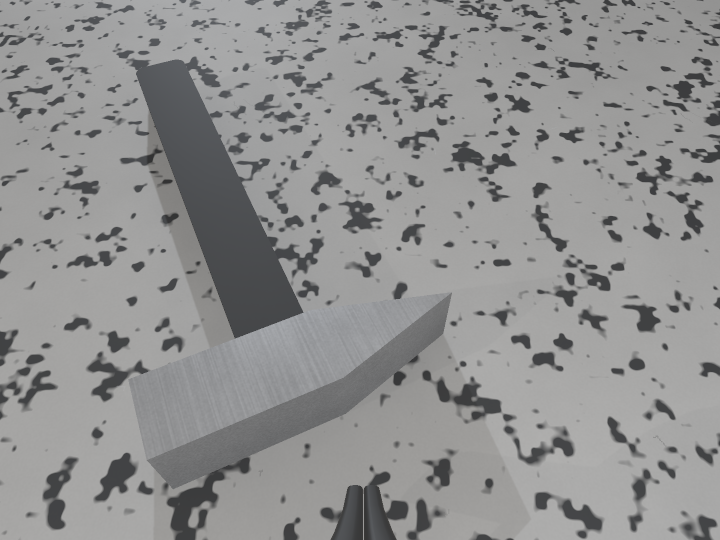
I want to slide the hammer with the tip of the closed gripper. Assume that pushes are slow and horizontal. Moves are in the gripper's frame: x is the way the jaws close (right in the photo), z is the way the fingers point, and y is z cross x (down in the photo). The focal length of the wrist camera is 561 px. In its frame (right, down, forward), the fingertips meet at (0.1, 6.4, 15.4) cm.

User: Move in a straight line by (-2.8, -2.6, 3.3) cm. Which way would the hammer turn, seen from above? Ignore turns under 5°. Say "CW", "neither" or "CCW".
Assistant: neither
